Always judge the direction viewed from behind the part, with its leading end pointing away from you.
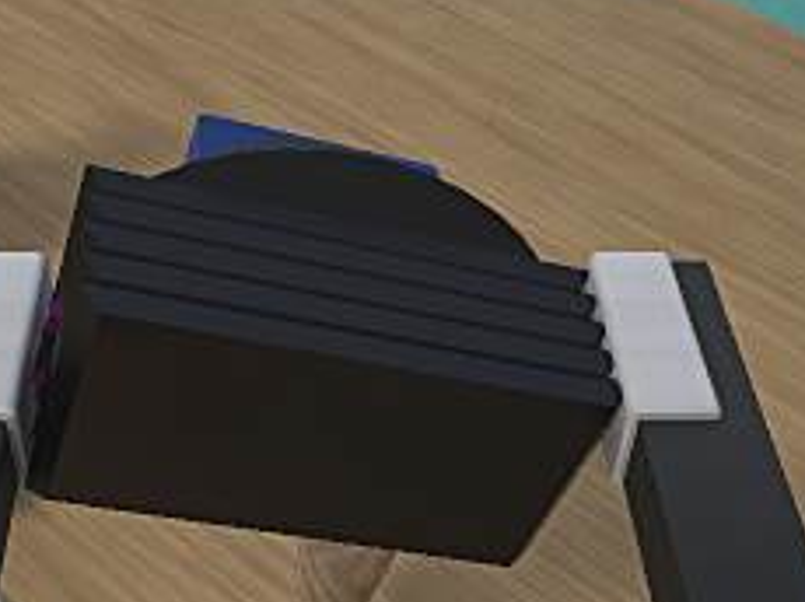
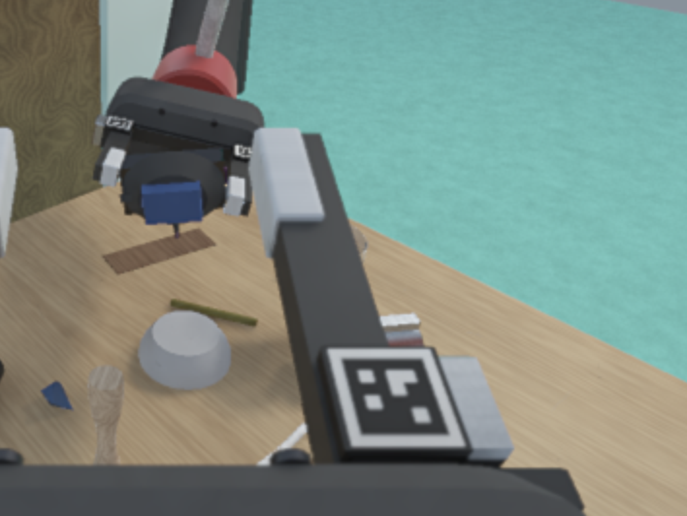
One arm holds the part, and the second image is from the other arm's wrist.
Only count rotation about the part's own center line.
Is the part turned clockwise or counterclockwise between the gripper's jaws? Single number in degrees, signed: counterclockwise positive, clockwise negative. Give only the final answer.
-18
